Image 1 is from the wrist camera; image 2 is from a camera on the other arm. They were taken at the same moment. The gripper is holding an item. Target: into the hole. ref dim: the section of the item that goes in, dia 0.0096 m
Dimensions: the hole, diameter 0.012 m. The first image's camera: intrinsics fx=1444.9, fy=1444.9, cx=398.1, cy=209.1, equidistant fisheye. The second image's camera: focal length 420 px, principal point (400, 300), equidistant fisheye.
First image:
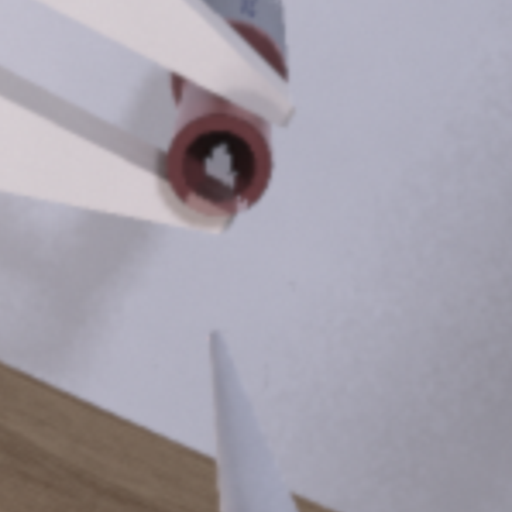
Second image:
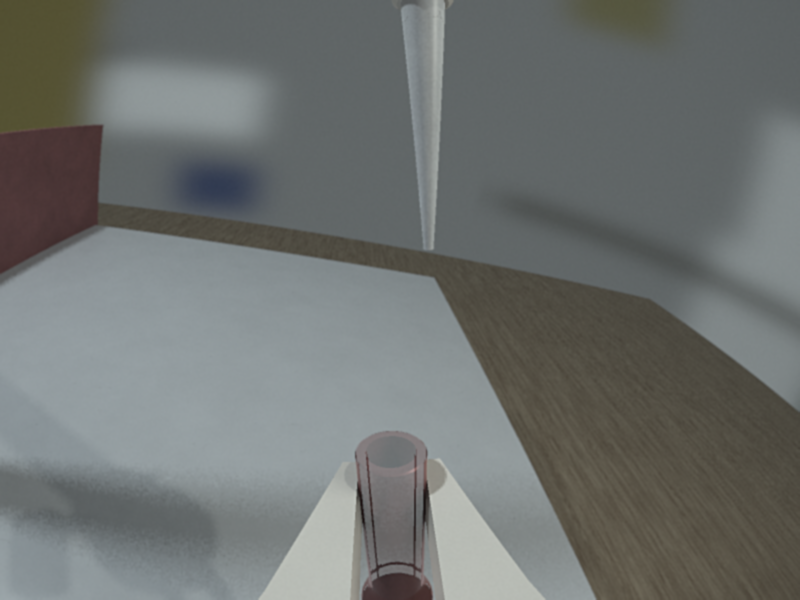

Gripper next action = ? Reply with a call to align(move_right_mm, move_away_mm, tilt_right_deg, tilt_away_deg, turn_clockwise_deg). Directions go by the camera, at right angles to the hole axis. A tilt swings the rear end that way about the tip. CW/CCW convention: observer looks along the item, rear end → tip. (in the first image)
align(-1.8, -10.5, -8, -4, 0)
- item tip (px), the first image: (215, 336)
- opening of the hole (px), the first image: (219, 166)
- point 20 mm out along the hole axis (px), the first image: (215, 202)
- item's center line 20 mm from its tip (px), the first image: (233, 411)
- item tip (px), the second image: (428, 249)
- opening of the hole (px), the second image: (391, 451)
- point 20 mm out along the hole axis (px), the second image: (388, 378)
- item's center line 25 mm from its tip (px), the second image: (426, 127)
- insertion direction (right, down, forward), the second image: [0.02, 0.94, 0.33]
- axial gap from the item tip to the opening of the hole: 46.2 mm
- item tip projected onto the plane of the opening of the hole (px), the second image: (426, 435)
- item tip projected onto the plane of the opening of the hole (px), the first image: (224, 229)
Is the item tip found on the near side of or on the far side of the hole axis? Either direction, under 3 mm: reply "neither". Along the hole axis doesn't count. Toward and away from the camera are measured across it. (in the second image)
far side
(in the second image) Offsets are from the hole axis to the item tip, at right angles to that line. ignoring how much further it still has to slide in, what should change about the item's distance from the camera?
make it closer
